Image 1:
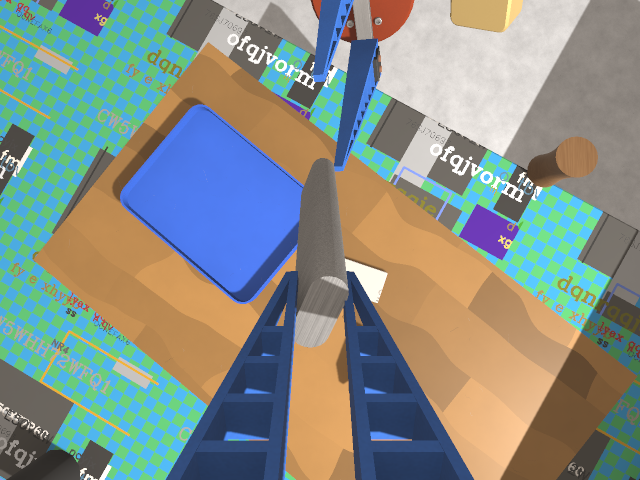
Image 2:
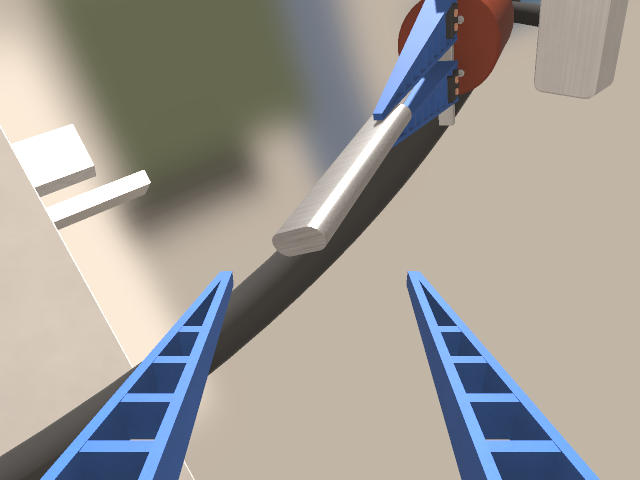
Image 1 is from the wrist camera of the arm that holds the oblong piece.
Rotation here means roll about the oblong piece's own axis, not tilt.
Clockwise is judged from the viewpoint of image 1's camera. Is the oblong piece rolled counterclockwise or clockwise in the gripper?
Clockwise
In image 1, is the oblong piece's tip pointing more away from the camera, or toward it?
Away
